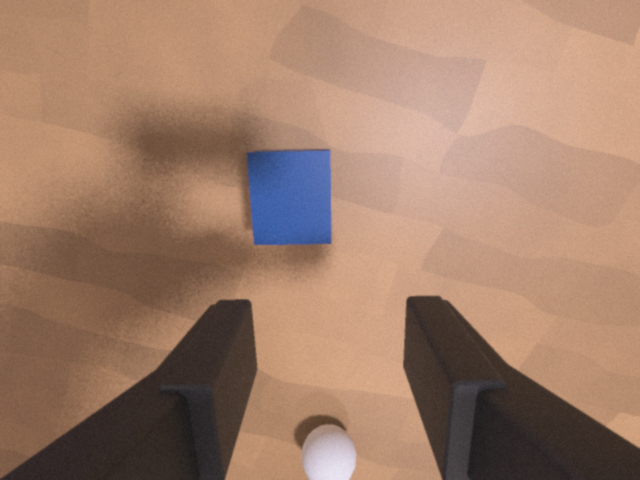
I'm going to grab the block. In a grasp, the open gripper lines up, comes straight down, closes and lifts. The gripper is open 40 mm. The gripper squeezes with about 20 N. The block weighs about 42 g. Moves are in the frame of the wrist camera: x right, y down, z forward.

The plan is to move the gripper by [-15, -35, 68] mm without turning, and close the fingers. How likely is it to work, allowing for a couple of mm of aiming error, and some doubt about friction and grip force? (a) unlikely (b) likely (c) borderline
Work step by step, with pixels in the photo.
Open fingertips: [251, 220] and [336, 218]
Their height above the table: 19 mm
Way in: clear.
The fingers overlap it by 16 mm from their tips.
Width at the pads: 32 mm
Once gripped, the pads press on it head-on.
Weight: about 42 g
Center of mass: [294, 193], 14 mm horizontally from the middle of where it's gripped
The pads can hold that.
Answer: b

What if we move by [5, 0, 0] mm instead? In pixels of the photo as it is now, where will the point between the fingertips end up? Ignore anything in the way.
[348, 334]

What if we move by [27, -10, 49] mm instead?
[391, 277]

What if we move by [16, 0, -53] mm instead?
[487, 465]

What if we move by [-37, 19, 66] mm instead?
[246, 336]
